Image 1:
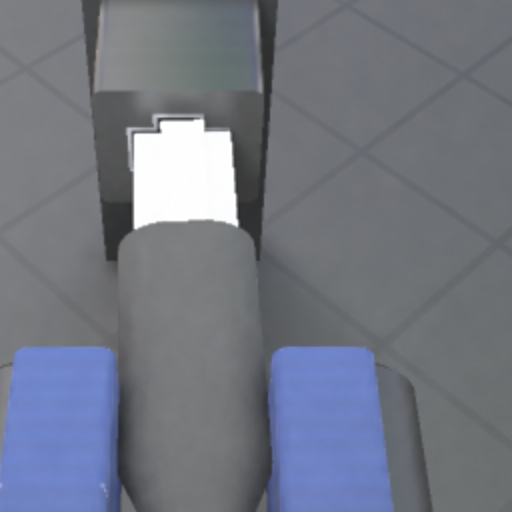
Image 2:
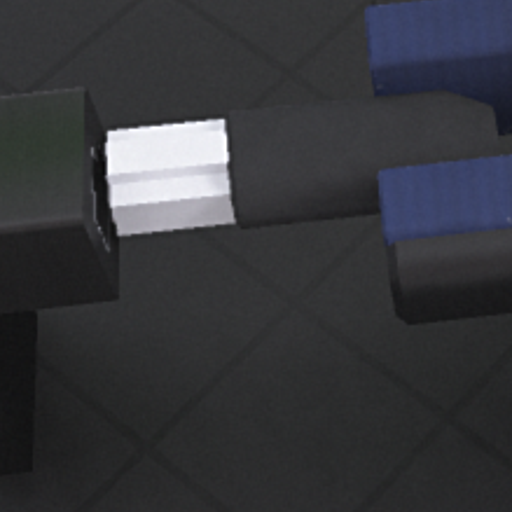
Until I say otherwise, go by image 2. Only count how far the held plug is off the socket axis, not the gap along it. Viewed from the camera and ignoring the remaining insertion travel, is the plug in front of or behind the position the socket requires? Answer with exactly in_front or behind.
in_front
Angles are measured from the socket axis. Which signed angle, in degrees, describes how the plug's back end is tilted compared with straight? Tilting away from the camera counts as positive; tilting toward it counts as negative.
+4.2°
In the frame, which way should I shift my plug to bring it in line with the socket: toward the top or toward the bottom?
bottom
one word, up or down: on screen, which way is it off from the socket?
up
